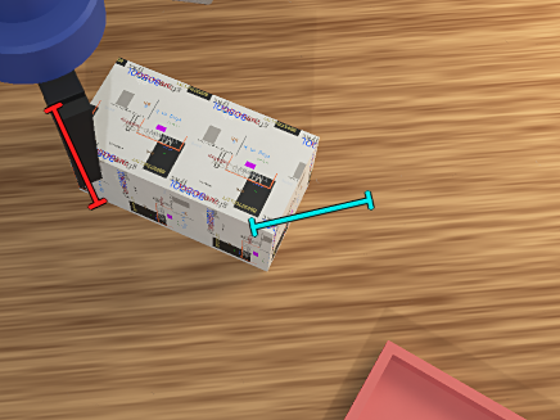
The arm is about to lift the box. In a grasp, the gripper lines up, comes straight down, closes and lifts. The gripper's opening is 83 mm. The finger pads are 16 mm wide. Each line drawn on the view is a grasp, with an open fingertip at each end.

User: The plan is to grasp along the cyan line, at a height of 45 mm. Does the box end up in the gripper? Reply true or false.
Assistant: false
